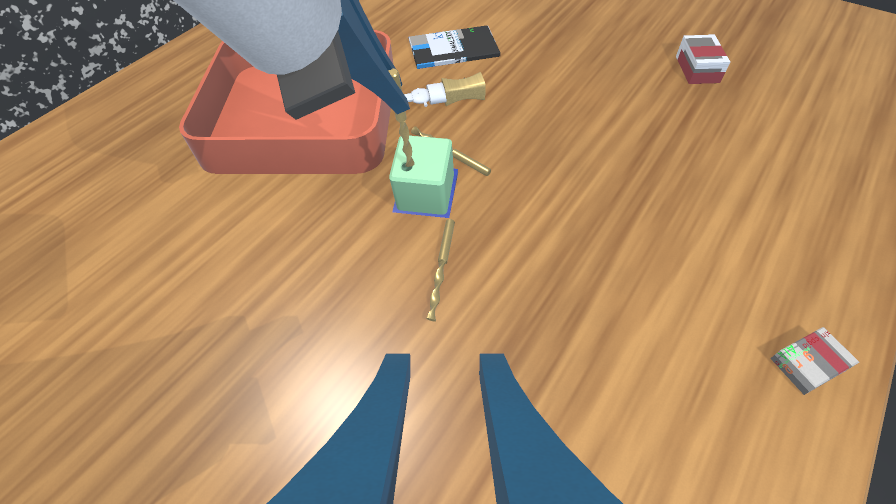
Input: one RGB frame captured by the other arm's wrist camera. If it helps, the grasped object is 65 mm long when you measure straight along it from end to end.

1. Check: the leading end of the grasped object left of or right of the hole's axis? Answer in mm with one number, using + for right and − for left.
2
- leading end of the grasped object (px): (410, 164)
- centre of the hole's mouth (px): (406, 166)
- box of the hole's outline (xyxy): [401, 161, 412, 170]
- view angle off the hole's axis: 38.2°
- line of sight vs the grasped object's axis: 39.7°
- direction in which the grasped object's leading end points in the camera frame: [0.06, 0.50, 0.87]
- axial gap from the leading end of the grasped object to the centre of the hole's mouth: 0 mm
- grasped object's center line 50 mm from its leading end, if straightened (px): (397, 99)
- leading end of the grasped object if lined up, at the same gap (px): (406, 166)
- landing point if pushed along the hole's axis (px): (410, 165)
